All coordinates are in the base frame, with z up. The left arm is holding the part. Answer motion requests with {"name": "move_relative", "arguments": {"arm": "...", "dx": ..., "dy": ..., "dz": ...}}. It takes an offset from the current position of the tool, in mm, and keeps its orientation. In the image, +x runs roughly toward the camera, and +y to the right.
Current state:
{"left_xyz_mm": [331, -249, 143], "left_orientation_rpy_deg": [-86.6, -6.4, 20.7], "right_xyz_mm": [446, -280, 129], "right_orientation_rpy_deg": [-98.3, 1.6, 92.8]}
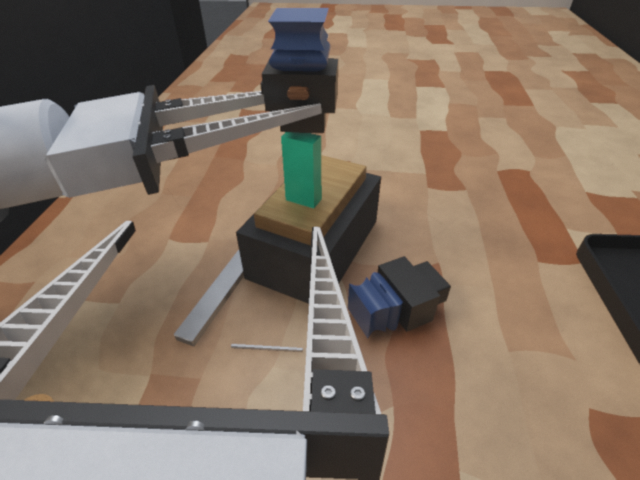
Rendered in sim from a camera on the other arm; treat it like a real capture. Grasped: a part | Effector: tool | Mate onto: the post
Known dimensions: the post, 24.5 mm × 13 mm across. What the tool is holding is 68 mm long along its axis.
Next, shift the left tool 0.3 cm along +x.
{"name": "move_relative", "arguments": {"arm": "left", "dx": 3, "dy": 0, "dz": 0}}
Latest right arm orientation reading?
[-98.3, 1.6, 92.8]
